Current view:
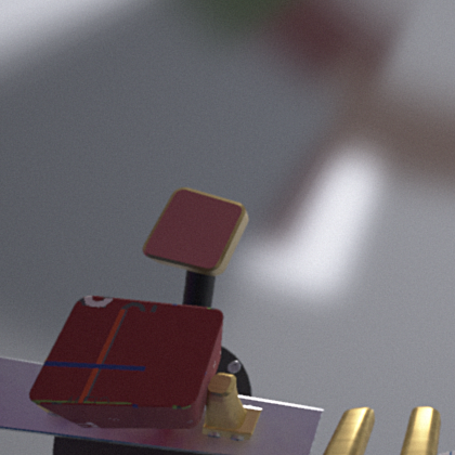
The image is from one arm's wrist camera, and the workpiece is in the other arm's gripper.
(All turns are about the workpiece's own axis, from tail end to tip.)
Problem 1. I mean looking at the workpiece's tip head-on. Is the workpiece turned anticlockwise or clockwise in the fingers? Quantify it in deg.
7 degrees anticlockwise
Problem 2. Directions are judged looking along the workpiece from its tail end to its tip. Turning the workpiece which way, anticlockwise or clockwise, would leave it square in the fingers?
anticlockwise
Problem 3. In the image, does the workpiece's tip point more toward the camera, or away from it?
toward
